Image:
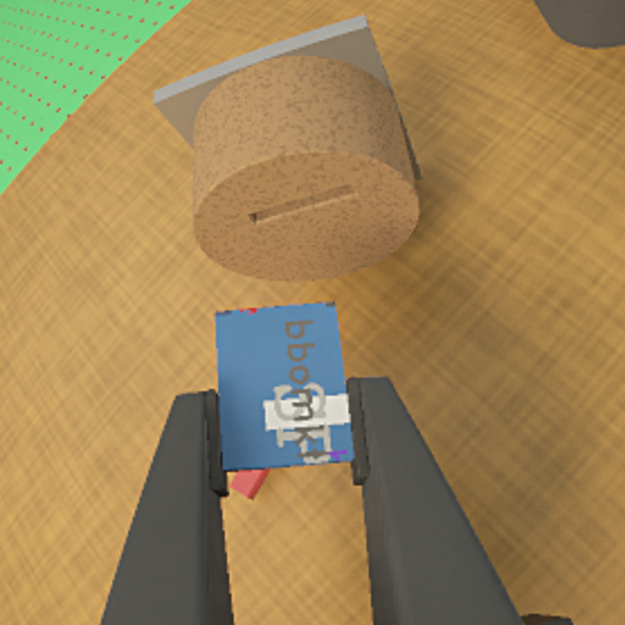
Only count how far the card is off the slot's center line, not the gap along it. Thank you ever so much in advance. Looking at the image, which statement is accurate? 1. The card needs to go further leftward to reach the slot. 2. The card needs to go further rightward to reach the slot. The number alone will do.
2
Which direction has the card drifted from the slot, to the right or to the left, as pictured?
It has drifted to the left.
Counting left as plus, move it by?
-7.9 mm
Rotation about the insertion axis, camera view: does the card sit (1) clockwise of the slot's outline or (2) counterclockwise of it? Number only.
1
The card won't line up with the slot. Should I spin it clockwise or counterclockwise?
Spin it 21° counterclockwise.
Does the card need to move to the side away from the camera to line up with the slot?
Yes
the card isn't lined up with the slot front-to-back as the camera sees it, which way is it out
forward, toward the camera
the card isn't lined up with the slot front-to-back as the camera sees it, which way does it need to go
back, away from the camera
